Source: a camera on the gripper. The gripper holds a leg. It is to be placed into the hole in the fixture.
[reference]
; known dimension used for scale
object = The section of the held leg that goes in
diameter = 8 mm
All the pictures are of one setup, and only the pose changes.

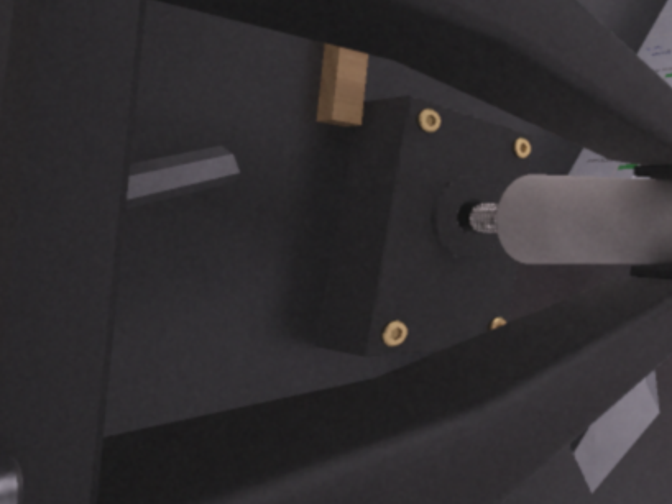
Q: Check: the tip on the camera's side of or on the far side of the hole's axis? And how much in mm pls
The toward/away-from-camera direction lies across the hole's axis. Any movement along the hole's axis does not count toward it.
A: Camera's side, 1 mm
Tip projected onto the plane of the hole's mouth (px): [468, 217]

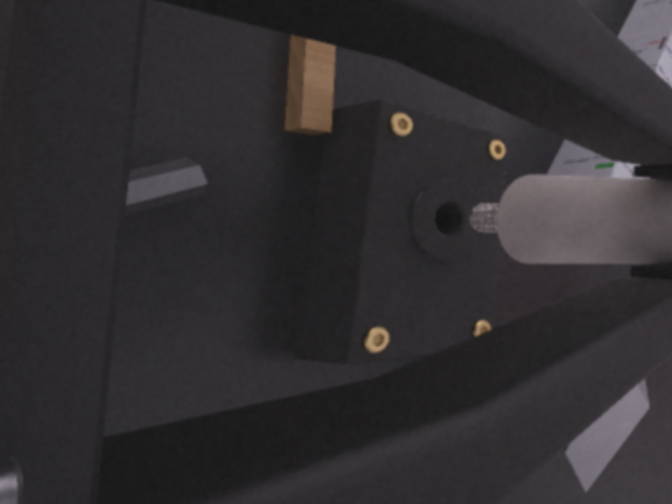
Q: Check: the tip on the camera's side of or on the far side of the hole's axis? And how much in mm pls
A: Far side, 2 mm
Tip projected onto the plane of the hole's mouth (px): [456, 219]

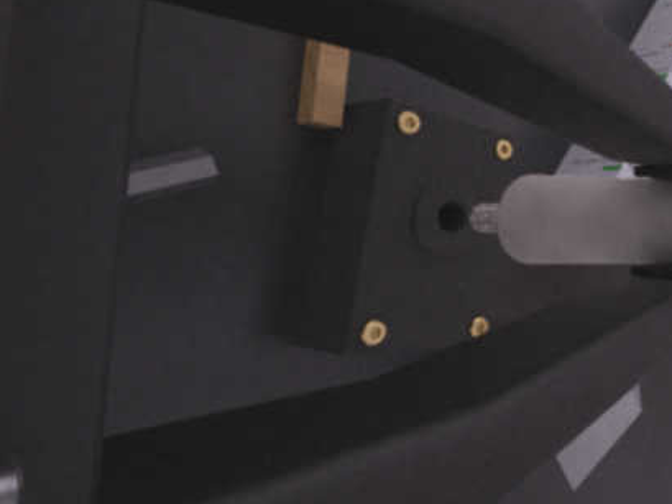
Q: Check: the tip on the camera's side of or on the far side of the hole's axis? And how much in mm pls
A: 0 mm
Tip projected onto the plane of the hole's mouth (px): [453, 217]
